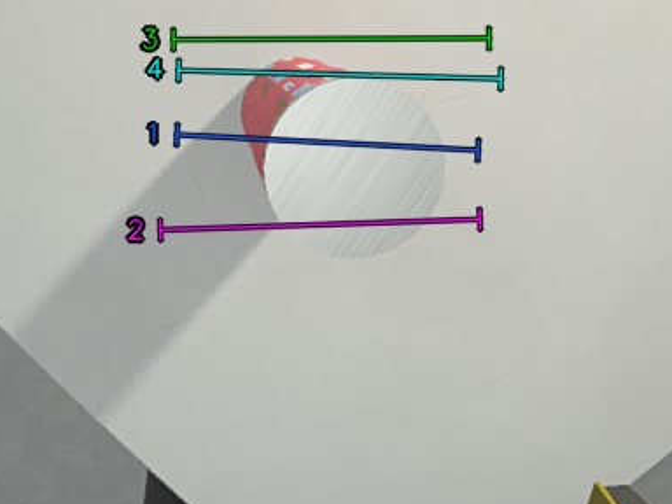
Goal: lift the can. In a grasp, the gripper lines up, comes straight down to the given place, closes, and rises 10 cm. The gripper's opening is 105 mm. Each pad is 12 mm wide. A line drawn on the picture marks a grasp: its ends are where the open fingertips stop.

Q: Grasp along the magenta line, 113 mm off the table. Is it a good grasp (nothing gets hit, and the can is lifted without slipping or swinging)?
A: No
